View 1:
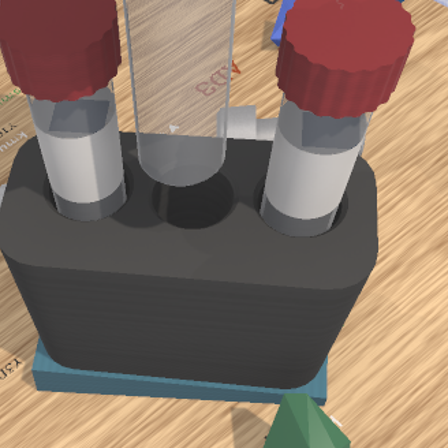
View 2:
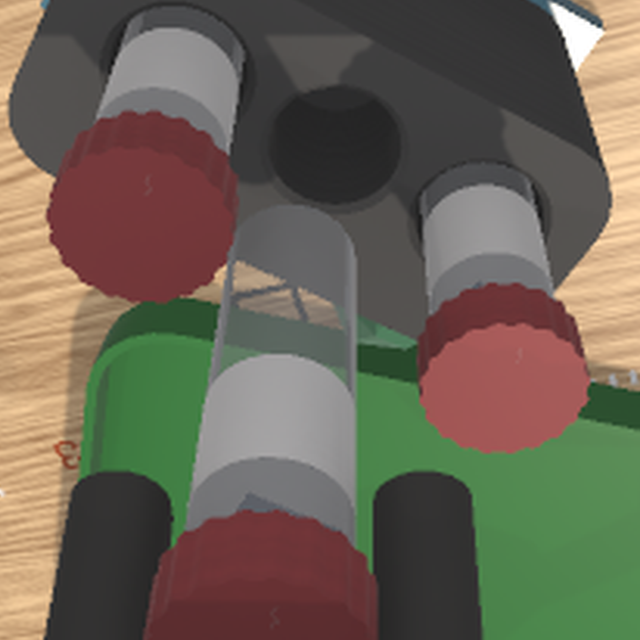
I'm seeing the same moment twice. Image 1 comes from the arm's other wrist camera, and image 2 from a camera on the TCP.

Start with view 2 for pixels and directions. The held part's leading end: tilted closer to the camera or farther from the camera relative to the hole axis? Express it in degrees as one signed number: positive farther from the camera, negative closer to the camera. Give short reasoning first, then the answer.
Leading end at (292, 256)
50 mm back along its center line: (273, 493)
If it were straight, that would be at (274, 509)
The difference has a component of 15.2 px closer to the camera
At about 6.43 px/mm, that's 15.2 / 6.43 = 2.4 mm
Its tail end leans asin(2.4 / 50) = 3° that way, so its leading end points farther from the camera
Answer: 3

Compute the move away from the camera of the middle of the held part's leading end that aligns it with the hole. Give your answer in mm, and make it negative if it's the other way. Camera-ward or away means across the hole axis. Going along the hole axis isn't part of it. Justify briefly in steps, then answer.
View 2: leading end at (292, 256), hole at (334, 151)
View 1: leading end at (181, 157), hole at (192, 192)
Let g be the gap along the axis, d the offset away from view 2's camera, and s the offset to the right in view 2
s ≈ -5.5 mm
In view 2 it looks 14.9 mm out along the axis: 0.49 g + 0.87 d + 0.03 s = 14.9
In view 1 it looks 6.7 mm out along the axis: 0.69 g - 0.67 d + 0.27 s = 6.7
Solving: g = 18.5 mm, d = 6.9 mm
Answer: -6.9

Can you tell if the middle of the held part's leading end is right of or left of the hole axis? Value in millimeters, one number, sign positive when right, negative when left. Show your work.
Leading end at (292, 256), hole at (334, 151)
Gap along the axis ≈ 18.5 mm
Pushed straight in, it lands at (296, 188)
Its miss has a component of 36.1 px left
Scale that way ≈ 6.55 px/mm
Offset = 36.1 / 6.55 = 5.5 mm
Answer: -5.5

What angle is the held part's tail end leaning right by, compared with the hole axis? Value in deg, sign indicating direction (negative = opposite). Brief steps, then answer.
Leading end at (292, 256)
50 mm back along its center line: (273, 493)
If it were straight, that would be at (274, 509)
The difference has a component of 1.9 px left
At about 9.05 px/mm, that's 1.9 / 9.05 = 0.2 mm
Its tail end leans asin(0.2 / 50) = 0° that way
Answer: 0

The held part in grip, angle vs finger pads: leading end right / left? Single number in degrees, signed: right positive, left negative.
0

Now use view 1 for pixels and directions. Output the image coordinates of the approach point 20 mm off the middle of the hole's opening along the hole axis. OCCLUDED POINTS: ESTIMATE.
(195, 121)

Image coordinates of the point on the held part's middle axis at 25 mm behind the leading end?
(179, 33)

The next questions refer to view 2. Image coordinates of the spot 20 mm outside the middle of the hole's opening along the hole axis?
(333, 223)

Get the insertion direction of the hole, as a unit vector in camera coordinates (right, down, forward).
[0.00, -0.60, 0.80]

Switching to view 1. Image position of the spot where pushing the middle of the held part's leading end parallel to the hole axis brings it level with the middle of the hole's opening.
(181, 219)
